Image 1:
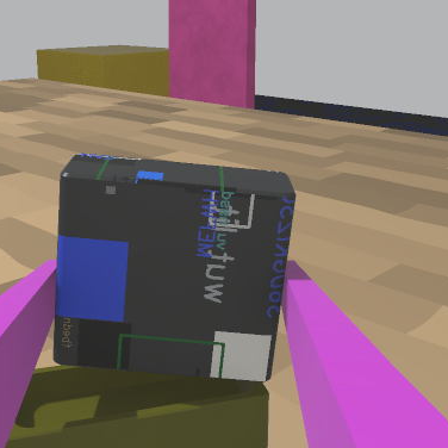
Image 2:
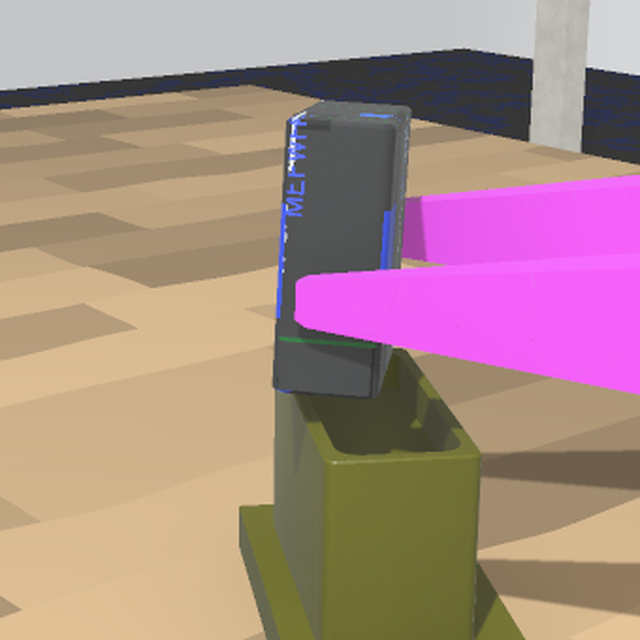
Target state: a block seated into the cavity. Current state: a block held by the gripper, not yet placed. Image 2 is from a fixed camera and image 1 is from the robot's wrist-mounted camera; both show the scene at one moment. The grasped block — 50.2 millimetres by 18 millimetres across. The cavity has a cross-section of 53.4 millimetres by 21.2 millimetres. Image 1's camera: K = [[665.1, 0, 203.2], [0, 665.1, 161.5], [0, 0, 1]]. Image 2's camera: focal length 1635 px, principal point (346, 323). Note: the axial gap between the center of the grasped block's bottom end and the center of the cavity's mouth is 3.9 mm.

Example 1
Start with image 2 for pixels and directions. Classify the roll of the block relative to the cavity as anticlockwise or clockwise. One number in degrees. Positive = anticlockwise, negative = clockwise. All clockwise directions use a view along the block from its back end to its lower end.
-16.1

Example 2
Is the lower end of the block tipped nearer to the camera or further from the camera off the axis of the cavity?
Nearer

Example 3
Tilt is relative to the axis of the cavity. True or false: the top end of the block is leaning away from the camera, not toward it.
True

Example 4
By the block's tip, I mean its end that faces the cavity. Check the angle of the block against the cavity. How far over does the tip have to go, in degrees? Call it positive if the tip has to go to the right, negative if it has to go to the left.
+2.2°

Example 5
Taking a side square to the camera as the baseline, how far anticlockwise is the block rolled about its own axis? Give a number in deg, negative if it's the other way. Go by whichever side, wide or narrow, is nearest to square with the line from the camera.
-4.8

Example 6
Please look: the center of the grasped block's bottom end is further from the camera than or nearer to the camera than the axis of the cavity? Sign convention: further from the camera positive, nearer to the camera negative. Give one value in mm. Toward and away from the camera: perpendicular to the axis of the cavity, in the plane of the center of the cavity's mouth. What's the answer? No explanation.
7

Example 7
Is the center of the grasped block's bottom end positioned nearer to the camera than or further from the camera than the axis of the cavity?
Further
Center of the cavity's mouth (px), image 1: (133, 383)
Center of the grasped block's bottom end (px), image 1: (164, 353)
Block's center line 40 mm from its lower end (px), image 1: (178, 195)
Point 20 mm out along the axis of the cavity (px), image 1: (130, 303)
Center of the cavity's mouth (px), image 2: (370, 398)
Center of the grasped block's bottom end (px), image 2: (338, 364)
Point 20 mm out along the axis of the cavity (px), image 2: (373, 289)
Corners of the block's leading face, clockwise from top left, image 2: (308, 333), (393, 340), (374, 400), (274, 392)
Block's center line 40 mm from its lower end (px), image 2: (351, 142)
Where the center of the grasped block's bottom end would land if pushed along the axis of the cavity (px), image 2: (337, 384)
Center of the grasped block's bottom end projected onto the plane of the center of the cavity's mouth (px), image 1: (164, 368)

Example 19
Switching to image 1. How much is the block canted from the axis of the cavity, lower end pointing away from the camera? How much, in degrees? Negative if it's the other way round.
2.2

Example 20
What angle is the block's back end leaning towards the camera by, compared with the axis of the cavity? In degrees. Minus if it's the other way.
2.2
